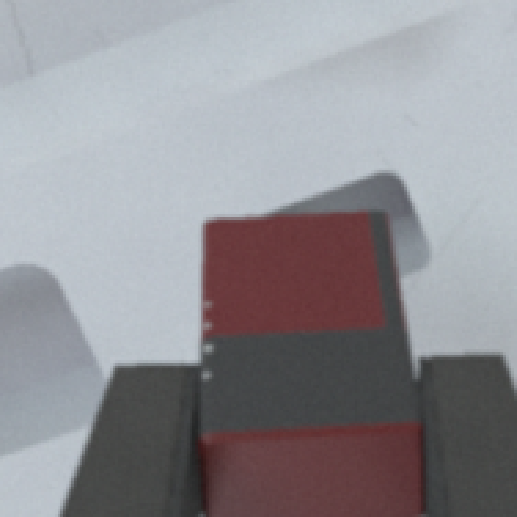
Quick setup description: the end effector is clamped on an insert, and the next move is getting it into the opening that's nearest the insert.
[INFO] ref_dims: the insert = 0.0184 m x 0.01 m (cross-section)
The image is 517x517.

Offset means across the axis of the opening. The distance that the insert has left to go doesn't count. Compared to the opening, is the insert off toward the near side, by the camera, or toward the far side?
Toward the near side, 7.0 mm.

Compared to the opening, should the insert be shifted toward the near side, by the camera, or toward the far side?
Toward the far side, 7.0 mm.

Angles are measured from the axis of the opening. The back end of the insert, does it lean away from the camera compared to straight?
Yes

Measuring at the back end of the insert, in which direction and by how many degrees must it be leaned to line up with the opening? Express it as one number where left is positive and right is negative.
+2°

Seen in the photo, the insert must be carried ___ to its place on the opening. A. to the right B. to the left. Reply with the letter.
A

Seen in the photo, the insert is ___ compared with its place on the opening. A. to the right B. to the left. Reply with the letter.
B

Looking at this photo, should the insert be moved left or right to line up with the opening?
It should be moved right.

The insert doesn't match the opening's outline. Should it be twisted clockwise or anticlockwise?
anticlockwise
